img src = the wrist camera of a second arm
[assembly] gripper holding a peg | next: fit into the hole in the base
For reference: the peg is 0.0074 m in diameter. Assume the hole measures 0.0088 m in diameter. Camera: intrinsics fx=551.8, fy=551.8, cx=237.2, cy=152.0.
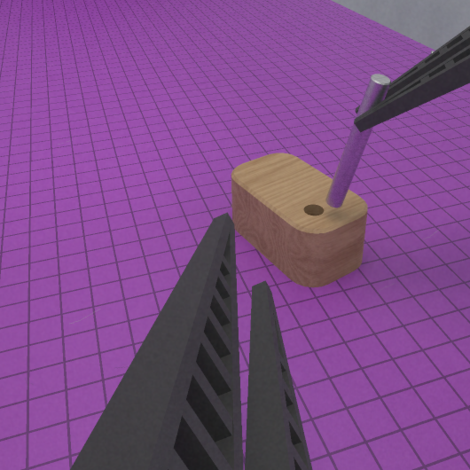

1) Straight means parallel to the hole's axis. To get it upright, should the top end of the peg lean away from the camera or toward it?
away

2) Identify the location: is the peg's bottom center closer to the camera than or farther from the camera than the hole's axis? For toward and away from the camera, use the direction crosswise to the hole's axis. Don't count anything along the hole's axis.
Closer

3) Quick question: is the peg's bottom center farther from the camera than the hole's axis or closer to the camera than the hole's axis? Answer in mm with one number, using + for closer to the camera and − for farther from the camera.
3.0

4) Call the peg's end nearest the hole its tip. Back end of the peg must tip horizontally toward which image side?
Left

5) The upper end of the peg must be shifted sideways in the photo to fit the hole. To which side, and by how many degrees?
Left, 13°

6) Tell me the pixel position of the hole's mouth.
(313, 210)

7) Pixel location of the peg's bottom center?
(333, 202)

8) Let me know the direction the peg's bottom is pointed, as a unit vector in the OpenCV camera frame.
[-0.18, 0.78, 0.60]

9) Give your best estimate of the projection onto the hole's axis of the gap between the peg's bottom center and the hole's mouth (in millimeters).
6.7

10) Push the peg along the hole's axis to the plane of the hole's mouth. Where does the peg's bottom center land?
(332, 215)
